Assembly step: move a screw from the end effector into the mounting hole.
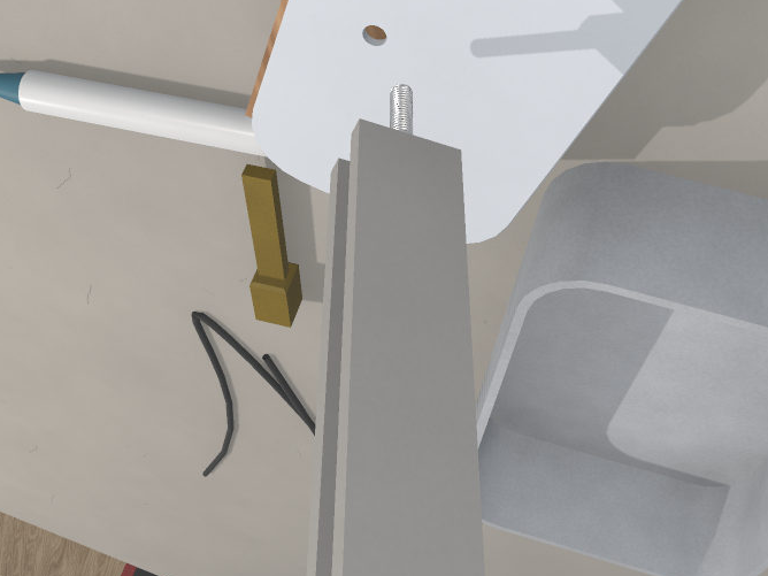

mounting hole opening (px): (374, 35)
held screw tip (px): (401, 92)
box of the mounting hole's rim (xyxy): [362, 25, 386, 46]
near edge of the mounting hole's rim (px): (378, 26)
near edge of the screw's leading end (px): (404, 83)
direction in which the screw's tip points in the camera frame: [0.02, -0.78, 0.62]
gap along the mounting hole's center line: 9.5 mm
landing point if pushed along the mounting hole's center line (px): (415, 57)
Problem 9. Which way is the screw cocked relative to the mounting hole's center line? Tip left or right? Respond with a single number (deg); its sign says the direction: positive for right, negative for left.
-14
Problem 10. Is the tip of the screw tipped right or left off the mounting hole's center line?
left
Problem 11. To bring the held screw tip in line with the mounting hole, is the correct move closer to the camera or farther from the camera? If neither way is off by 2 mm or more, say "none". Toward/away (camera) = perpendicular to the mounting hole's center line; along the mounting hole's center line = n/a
none
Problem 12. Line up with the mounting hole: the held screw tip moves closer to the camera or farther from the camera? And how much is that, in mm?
0.8 mm closer
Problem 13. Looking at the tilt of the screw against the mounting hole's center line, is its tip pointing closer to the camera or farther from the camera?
farther
